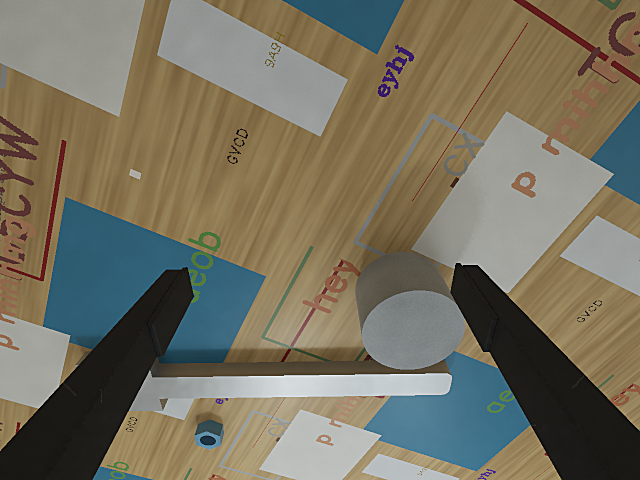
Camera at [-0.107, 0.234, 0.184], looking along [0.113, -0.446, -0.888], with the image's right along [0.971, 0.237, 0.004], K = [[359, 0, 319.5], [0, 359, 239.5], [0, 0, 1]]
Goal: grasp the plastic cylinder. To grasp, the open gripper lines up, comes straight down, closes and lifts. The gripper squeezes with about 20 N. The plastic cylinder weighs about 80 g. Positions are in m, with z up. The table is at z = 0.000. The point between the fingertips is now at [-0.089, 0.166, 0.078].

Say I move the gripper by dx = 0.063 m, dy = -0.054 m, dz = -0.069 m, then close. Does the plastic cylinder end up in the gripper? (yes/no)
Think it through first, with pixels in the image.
Open fingertips: [324, 309] and [475, 307]
Their height above the table: 0.009 m
Way in: clear.
The fingers overlap it by 0.030 m from their tips.
Width at the pads: 0.053 m
Once gripped, the pads press on it about 5° from head-on.
Weight: about 80 g
Center of mass: [405, 309], 0.008 m horizontally from the middle of where it's gripped
The pads can hold that.
Answer: yes

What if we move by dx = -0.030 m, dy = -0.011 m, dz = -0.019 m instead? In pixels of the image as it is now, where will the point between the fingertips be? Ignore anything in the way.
[241, 260]

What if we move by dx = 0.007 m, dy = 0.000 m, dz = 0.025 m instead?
[346, 331]
